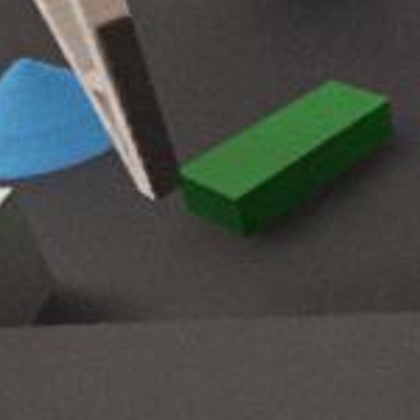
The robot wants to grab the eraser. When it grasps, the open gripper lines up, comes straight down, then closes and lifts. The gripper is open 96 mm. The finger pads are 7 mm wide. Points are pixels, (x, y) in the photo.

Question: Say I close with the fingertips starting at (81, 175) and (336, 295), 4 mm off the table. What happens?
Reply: The fingers miss it, and close on air.
